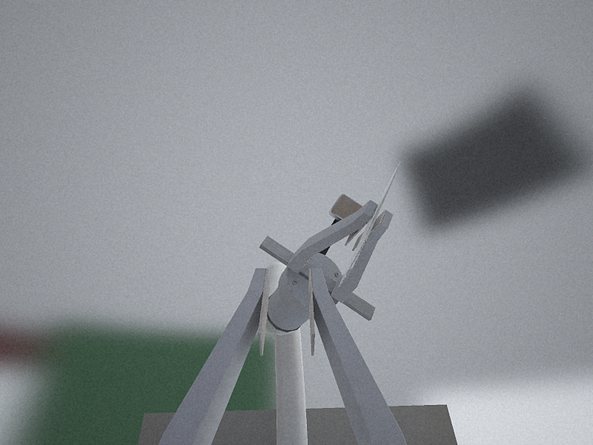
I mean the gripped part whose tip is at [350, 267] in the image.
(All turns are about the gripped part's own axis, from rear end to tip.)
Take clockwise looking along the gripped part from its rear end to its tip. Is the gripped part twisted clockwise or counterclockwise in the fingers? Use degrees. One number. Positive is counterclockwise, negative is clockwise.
-11.0
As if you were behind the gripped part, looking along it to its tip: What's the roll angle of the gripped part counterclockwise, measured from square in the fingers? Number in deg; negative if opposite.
-11.0
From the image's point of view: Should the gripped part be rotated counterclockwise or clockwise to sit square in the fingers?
Clockwise
